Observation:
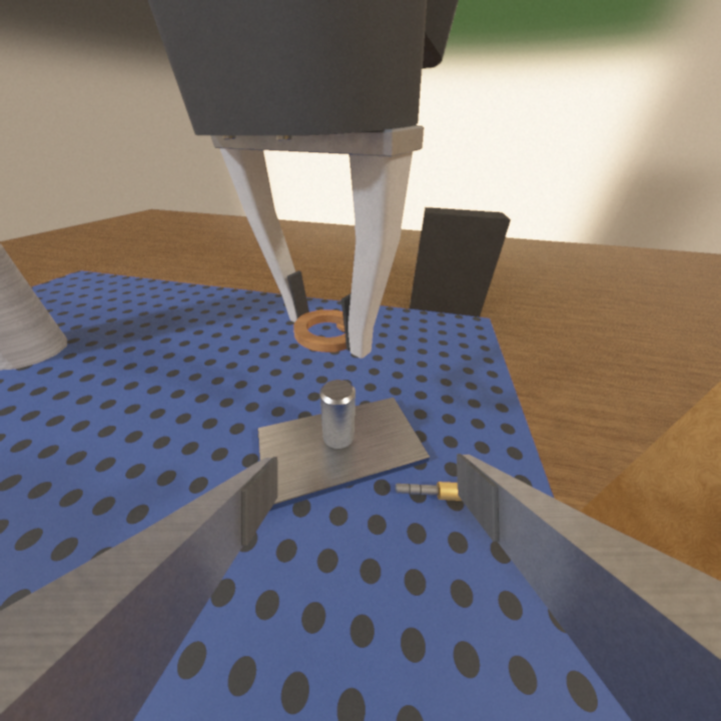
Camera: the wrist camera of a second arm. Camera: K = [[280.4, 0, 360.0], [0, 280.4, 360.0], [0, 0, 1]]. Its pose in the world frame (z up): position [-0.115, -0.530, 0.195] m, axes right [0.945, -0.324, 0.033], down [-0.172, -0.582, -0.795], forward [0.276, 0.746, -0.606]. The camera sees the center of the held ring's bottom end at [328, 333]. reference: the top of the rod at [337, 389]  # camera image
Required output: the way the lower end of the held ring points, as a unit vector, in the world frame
[-0.03, 0.01, -1.00]

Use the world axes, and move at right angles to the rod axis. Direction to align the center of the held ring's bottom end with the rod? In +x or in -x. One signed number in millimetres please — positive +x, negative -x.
3.7

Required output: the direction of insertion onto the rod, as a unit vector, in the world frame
[0.00, 0.00, -1.00]

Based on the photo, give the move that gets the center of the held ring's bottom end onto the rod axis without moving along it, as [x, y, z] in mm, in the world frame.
[3.7, -5.2, 0.0]

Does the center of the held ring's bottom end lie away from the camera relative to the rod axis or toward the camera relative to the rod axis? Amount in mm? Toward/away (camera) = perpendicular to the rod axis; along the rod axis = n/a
away, 4.2 mm

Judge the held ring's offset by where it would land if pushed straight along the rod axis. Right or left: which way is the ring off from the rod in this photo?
It's off to the left.
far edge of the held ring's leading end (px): [328, 317]
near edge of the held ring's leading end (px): [328, 352]
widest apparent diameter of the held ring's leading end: 67 px
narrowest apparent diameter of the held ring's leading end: 35 px
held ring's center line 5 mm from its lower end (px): [328, 326]
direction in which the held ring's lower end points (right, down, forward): [-0.07, 0.79, 0.61]
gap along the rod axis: 43.4 mm
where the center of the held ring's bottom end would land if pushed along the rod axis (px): [330, 385]
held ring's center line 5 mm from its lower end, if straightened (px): [327, 326]
